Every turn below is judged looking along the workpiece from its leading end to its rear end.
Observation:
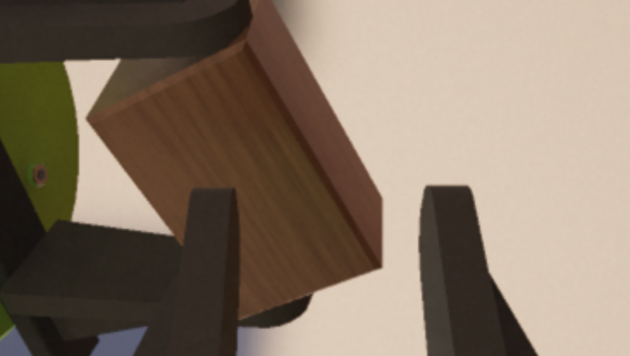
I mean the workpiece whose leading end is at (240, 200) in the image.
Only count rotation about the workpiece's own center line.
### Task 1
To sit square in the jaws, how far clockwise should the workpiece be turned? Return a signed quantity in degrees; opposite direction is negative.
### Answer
19.0
